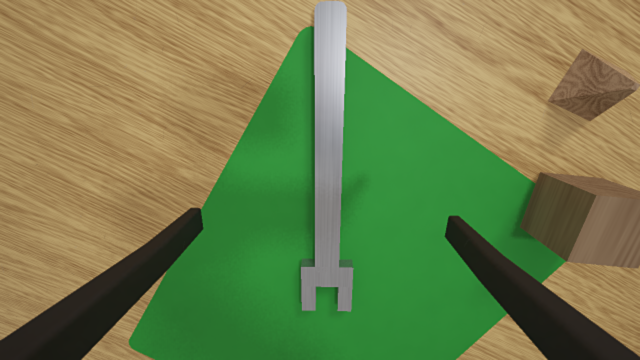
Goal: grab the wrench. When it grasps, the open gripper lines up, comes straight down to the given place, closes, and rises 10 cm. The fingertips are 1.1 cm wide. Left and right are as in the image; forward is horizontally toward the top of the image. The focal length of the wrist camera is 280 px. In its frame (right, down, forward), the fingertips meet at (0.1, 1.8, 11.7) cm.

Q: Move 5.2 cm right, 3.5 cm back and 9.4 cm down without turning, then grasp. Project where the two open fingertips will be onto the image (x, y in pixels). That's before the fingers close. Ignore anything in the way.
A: (325, 205) and (458, 209)

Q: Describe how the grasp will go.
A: A finger hits the wrench on the way in.
